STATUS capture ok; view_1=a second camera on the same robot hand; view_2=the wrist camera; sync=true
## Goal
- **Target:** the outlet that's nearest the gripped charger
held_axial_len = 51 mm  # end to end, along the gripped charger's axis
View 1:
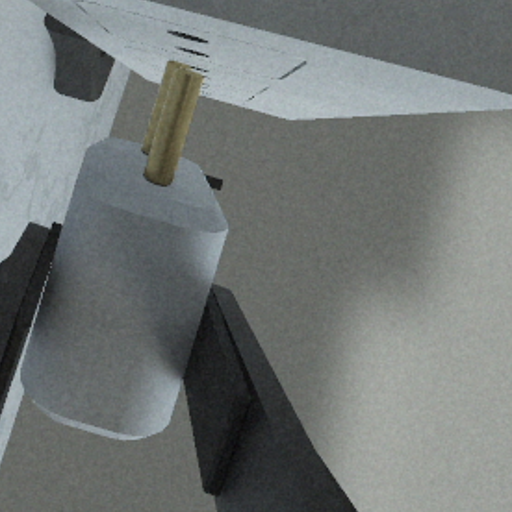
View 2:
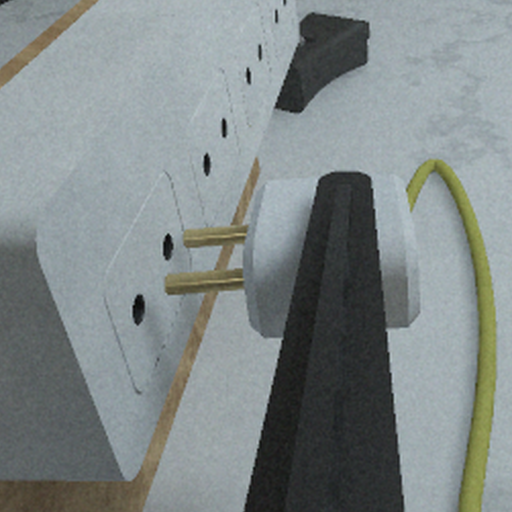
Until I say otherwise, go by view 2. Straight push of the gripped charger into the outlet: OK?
Not yet. Swing the gripped charger's rear end 3° toward the bottom of the picture and 6° to the near side, pivoting on its tip. Turn it 9° counterclockwise, as seen from its rear end. Move the gripped charger 3.3 mm toward the bottom of the picture and 4.3 mm to the near side. Then guide it straight in.
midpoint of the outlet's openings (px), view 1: x=190, y=45
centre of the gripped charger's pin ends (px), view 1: x=184, y=66
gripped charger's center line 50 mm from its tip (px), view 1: x=97, y=358
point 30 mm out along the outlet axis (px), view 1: x=136, y=237
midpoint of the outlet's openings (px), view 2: x=154, y=276
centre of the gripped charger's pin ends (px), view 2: x=175, y=260
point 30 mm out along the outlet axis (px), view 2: x=294, y=274
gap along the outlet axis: 2.9 mm
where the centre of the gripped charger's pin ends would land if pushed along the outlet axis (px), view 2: x=162, y=260
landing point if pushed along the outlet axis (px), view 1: x=189, y=48
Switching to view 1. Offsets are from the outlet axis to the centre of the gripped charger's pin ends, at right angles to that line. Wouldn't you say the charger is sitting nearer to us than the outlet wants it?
No
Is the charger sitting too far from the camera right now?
Yes
